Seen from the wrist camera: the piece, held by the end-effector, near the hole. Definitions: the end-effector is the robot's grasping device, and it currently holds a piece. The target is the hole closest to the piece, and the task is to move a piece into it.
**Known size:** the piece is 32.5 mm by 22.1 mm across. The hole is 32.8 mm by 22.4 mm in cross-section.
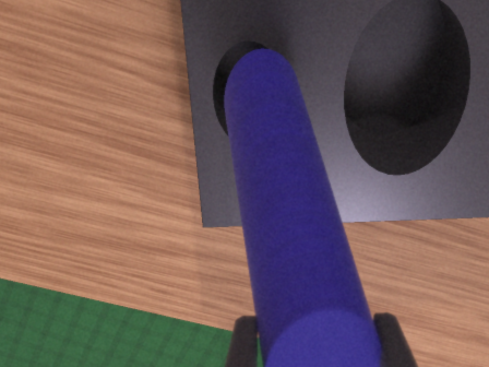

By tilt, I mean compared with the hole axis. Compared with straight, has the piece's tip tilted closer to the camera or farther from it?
Closer to the camera.

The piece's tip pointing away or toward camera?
toward

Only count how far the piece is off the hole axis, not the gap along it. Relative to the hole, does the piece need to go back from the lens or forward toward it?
Back from the lens, 2.0 mm.

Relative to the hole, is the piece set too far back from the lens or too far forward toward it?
Too far forward toward the lens, 2.0 mm.

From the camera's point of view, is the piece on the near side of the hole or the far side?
The near side.

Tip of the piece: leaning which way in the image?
Left

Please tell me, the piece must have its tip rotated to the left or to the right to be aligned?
To the right.

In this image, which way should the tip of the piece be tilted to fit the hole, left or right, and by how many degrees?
Right, 5 degrees

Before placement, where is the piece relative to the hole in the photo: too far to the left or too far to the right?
It's too far to the right.

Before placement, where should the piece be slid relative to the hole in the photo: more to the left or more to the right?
It should be slid more to the left.
